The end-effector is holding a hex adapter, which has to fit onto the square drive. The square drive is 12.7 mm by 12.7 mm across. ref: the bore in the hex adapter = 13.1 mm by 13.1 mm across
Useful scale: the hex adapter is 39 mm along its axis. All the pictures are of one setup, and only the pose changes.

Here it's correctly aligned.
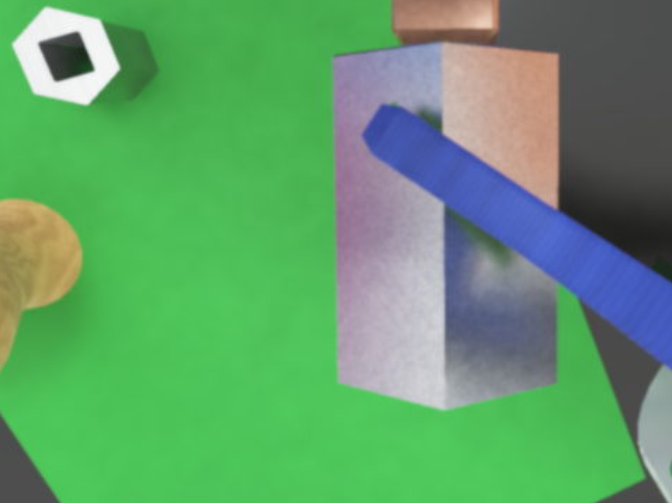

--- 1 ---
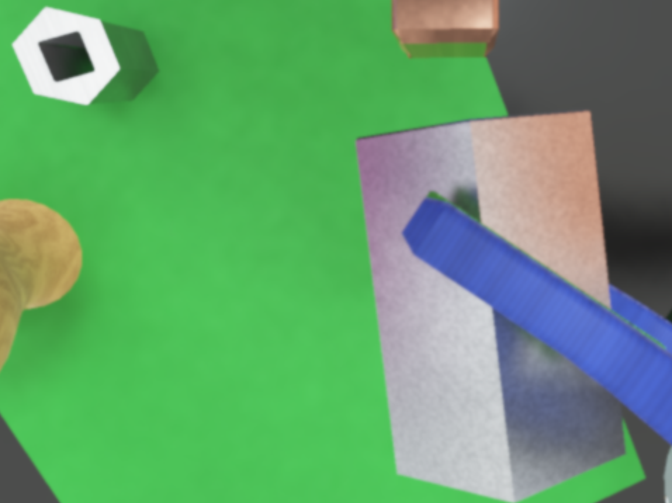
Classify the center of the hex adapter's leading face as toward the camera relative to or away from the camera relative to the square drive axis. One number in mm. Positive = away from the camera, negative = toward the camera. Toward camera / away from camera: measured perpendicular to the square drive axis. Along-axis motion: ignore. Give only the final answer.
-3
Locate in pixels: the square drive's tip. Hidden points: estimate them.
(446, 50)
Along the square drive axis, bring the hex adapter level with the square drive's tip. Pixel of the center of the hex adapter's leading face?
(471, 45)
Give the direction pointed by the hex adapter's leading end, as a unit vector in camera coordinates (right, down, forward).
[-0.12, -0.99, -0.05]

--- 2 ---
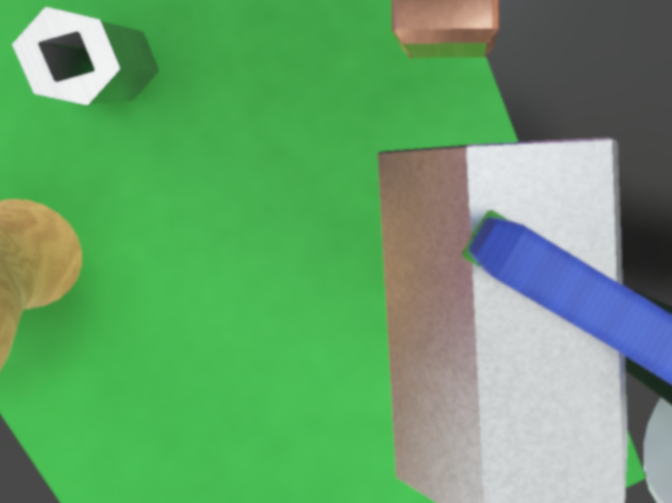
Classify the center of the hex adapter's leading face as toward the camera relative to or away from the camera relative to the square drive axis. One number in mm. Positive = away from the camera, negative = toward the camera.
-5
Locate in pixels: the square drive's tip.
(446, 50)
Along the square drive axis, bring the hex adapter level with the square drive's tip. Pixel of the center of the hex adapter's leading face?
(502, 42)
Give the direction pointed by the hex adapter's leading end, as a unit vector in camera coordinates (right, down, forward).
[-0.05, -1.00, -0.06]

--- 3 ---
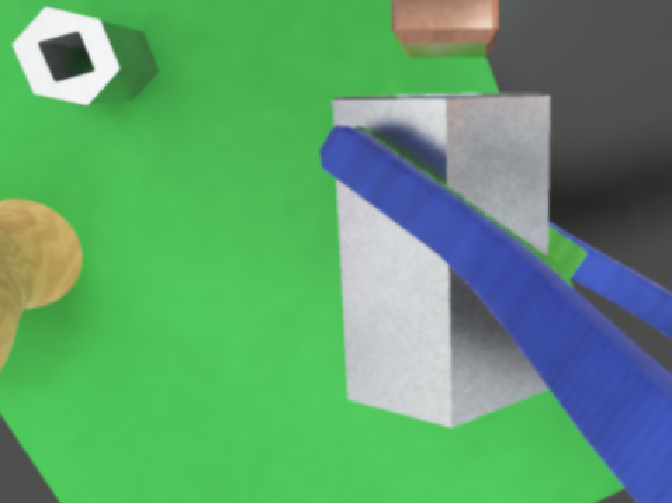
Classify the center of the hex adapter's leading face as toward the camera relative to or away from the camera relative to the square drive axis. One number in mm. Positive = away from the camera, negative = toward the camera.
2
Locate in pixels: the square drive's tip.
(446, 50)
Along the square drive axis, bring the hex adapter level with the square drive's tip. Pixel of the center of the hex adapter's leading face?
(439, 54)
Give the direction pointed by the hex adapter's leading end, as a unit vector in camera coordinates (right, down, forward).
[-0.02, -0.98, -0.18]

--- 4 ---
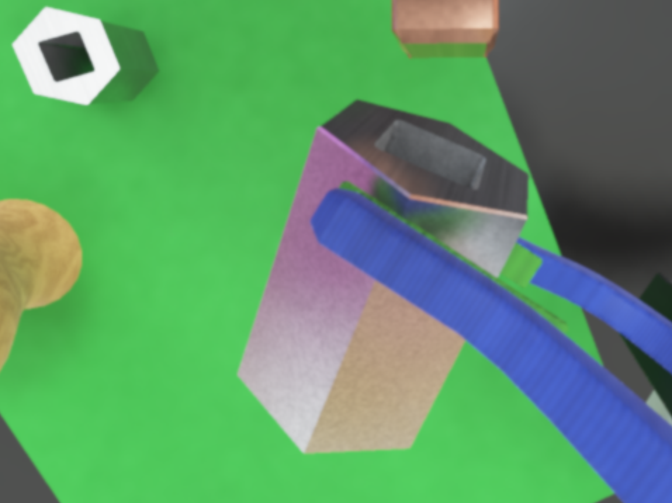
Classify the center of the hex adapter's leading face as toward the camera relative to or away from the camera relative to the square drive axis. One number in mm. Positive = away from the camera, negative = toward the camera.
-2
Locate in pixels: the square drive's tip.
(446, 50)
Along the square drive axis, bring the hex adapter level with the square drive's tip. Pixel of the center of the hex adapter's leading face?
(433, 47)
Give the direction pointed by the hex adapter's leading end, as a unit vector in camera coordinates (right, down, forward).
[0.37, -0.84, -0.39]

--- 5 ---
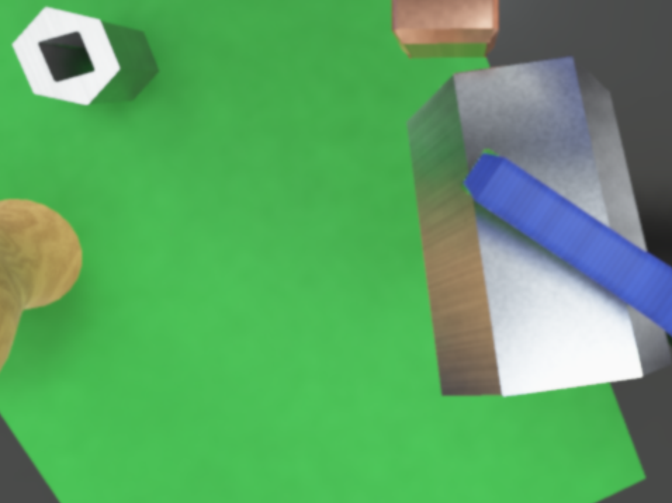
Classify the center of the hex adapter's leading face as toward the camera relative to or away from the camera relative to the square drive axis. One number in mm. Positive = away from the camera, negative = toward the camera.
11
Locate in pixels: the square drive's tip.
(446, 50)
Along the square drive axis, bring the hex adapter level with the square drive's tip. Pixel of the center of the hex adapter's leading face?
(507, 64)
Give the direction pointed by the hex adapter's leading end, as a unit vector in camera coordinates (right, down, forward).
[-0.14, -0.95, 0.27]

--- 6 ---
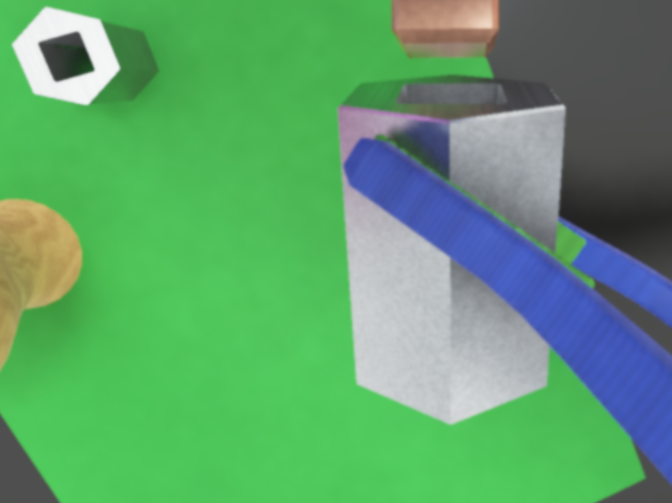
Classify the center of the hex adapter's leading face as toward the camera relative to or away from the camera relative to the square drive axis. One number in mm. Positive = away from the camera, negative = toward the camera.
-1
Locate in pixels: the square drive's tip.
(446, 50)
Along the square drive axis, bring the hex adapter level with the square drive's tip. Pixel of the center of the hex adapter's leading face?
(451, 48)
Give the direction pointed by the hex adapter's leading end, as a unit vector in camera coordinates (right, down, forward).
[0.00, -0.94, -0.35]

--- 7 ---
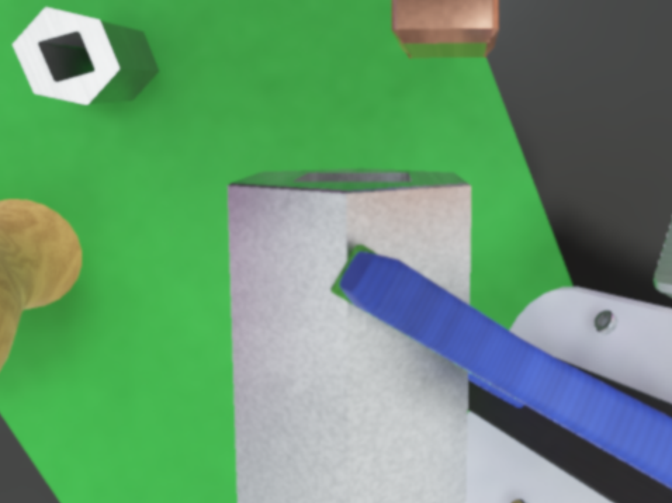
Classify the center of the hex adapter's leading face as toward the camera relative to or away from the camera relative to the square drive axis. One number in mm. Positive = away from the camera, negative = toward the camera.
-4
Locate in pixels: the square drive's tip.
(446, 50)
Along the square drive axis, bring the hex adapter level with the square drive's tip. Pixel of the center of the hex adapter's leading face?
(353, 43)
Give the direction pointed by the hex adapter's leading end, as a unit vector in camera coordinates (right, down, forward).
[0.01, -0.99, -0.11]
